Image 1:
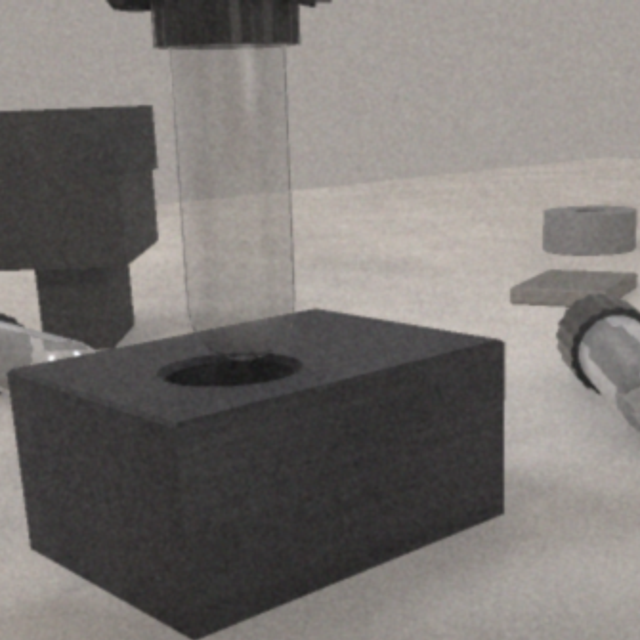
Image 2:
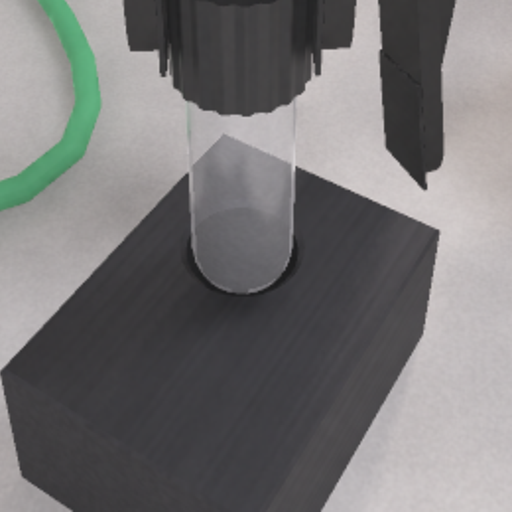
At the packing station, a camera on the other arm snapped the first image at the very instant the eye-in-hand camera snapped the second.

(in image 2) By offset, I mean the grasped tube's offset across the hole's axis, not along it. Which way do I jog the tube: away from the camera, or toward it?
away
